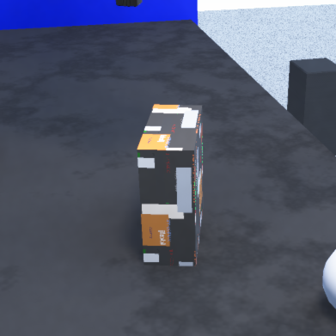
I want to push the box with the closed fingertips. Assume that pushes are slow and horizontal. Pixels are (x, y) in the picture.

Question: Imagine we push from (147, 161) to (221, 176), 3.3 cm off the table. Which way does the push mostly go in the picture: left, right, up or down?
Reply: right

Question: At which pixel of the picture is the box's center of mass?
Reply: (174, 182)

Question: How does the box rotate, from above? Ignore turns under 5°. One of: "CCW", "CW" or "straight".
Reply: CW
